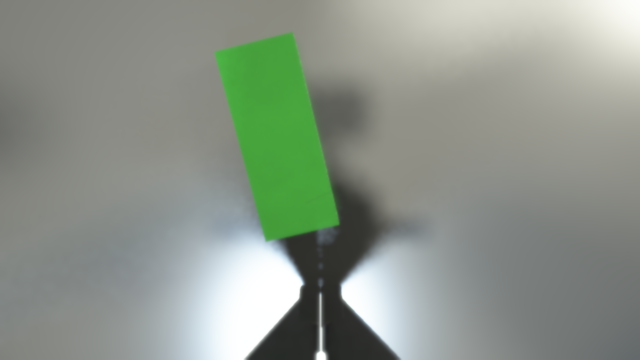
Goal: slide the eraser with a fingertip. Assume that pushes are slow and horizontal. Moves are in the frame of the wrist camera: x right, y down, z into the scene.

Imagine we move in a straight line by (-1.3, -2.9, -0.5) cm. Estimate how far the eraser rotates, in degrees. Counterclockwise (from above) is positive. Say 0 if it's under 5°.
-12

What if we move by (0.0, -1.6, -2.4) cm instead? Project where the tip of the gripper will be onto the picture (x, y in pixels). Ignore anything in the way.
(320, 262)

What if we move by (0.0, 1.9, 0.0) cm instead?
(320, 357)
